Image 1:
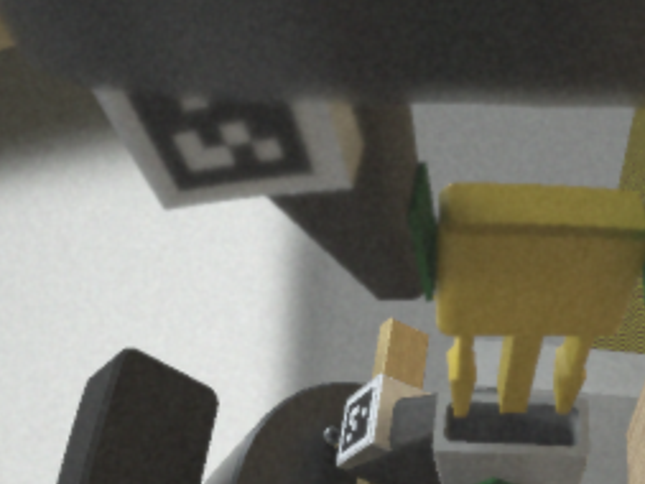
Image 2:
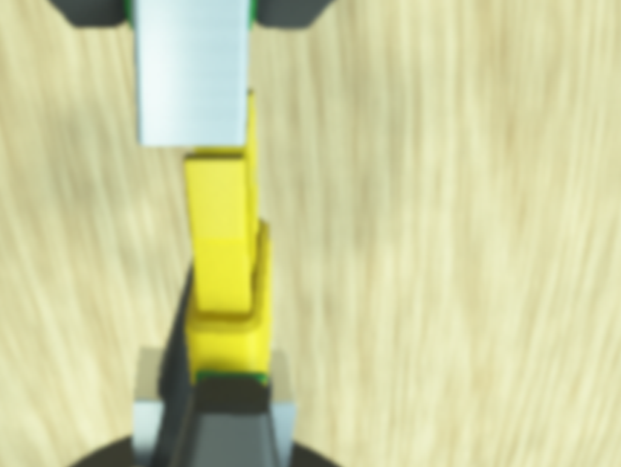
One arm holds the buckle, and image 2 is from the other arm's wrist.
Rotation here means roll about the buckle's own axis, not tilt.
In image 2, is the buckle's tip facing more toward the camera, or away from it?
toward
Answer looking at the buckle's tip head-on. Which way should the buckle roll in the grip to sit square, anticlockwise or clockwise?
anticlockwise
